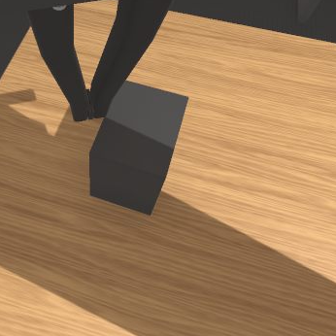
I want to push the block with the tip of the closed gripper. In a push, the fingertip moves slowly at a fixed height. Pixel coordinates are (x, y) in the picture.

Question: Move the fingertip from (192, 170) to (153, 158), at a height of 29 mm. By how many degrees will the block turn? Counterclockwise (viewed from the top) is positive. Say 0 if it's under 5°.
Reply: 0
